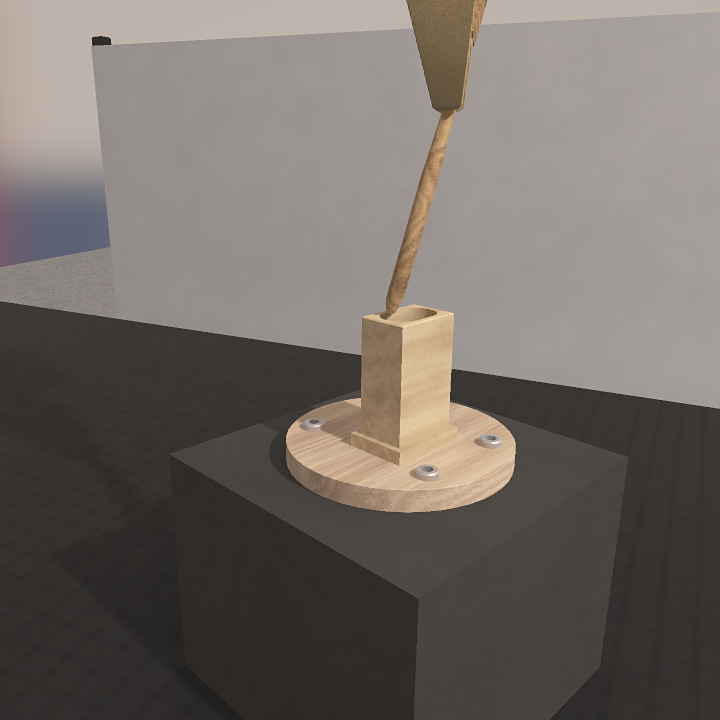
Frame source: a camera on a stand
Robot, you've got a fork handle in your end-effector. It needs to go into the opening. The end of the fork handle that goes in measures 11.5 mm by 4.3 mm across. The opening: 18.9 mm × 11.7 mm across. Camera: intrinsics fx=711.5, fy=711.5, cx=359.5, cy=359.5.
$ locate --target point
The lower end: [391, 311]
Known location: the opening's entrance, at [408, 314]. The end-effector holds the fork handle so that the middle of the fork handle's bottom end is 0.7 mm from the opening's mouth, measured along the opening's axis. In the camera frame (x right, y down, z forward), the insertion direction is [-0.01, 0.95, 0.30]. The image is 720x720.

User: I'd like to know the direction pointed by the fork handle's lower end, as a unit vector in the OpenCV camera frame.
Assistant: [-0.26, 0.93, 0.25]

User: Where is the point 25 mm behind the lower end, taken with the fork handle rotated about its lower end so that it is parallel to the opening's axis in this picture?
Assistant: [393, 223]

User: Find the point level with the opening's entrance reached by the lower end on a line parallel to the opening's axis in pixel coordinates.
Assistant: [391, 314]

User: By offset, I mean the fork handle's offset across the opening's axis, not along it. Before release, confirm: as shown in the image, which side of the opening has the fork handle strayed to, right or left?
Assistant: Left

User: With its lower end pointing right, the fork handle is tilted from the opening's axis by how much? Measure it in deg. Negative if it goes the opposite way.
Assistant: -14.5

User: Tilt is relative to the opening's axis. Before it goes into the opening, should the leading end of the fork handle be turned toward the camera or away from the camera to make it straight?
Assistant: away

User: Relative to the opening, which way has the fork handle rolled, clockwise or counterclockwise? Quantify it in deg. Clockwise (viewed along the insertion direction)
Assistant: 34.5° counterclockwise

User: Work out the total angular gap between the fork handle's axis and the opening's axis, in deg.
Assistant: 14.9

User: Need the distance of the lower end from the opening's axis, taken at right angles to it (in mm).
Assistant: 5.1
